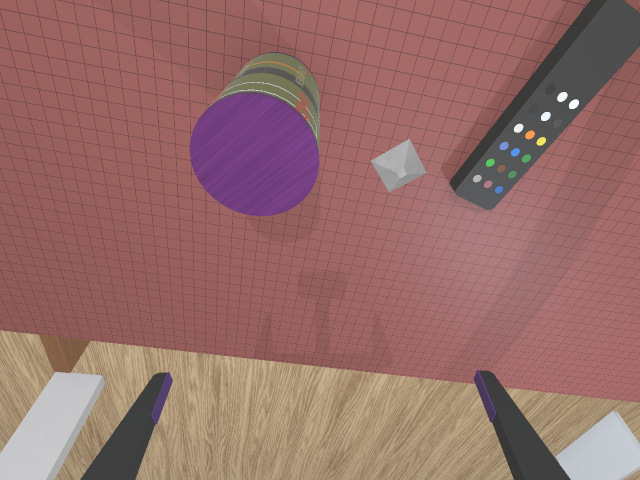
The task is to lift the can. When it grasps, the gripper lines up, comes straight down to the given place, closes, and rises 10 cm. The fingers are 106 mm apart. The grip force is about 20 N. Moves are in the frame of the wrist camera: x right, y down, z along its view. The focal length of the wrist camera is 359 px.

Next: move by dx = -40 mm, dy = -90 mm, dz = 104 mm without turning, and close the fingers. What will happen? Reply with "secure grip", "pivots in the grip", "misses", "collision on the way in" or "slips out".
slips out

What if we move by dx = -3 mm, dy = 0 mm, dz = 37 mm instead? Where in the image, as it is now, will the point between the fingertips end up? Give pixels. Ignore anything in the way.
[315, 344]

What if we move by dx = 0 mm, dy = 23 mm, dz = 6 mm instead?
[322, 432]

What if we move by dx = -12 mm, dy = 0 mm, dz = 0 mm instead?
[287, 375]

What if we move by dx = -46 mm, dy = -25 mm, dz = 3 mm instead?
[193, 301]

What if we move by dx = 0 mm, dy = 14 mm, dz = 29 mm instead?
[323, 381]

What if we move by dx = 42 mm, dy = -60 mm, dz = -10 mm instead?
[454, 201]

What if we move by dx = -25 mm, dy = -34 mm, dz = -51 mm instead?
[204, 301]
